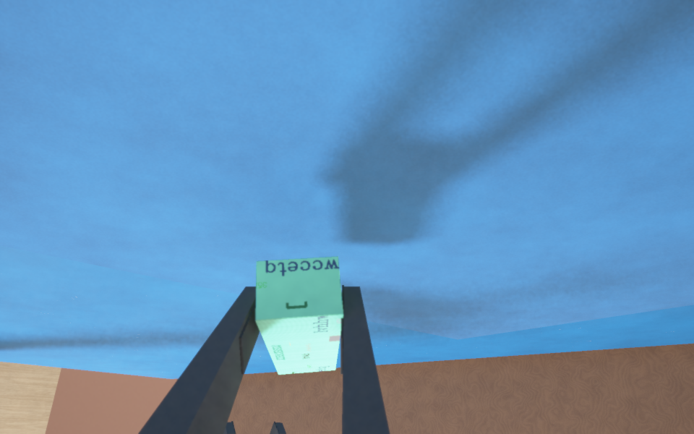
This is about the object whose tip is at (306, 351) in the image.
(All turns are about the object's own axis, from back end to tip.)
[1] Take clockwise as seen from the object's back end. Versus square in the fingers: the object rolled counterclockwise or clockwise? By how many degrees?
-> counterclockwise, 5.0°
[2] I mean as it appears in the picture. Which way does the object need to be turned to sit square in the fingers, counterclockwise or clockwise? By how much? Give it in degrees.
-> clockwise, 5.0°
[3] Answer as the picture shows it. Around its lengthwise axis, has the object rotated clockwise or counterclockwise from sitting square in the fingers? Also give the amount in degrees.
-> counterclockwise, 5.0°
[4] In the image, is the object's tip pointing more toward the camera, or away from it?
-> away
